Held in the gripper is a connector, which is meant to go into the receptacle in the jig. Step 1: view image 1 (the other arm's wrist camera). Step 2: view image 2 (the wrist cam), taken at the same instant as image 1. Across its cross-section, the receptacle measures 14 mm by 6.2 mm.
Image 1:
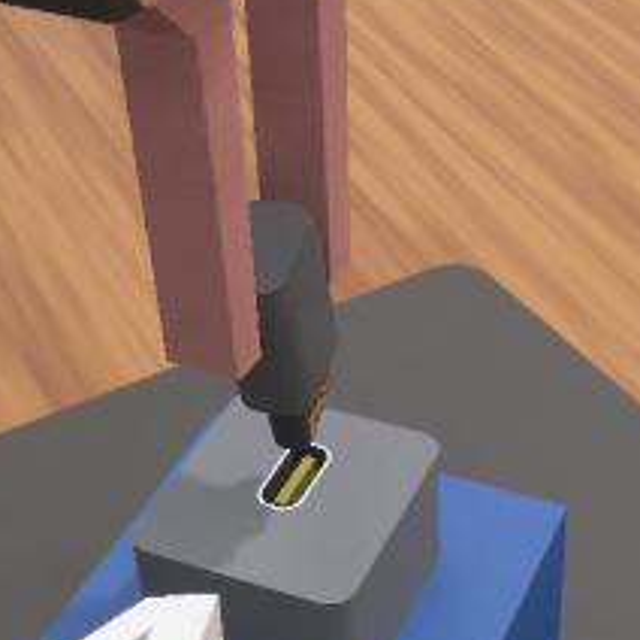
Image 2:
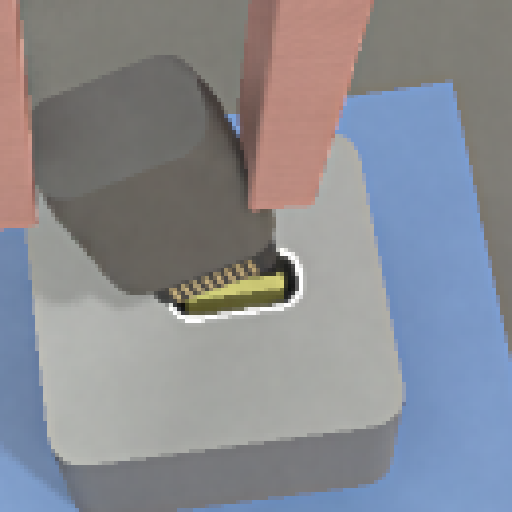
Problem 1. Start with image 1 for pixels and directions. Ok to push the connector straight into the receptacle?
No. Tilt the connector's top 6° right and 11° away from the camera, pivoting on its tip. Roll it 8° clockwise, as seen from its top. Shift the connector 2.0 mm left and 3.8 mm away from the camera. Then push it straight in.
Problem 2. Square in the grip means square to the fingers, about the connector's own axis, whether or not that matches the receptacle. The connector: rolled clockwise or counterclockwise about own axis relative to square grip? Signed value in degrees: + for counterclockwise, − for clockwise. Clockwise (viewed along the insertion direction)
+10
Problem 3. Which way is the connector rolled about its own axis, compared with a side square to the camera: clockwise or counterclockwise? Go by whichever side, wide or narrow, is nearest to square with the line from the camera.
clockwise
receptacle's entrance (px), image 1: (294, 475)
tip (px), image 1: (303, 412)
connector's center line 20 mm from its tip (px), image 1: (278, 318)
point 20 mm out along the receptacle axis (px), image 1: (285, 369)
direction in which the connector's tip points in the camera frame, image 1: [0.09, 0.60, 0.80]
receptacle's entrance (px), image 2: (234, 285)
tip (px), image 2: (212, 264)
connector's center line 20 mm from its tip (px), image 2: (157, 187)
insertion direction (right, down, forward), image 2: [0.14, 0.36, 0.92]
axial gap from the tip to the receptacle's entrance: 15.0 mm
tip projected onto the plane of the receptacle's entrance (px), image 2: (217, 318)
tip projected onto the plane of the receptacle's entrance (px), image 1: (309, 491)
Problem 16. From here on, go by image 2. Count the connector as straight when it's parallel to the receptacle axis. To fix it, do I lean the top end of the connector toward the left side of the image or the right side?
Right side
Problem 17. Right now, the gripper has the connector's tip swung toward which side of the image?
Right
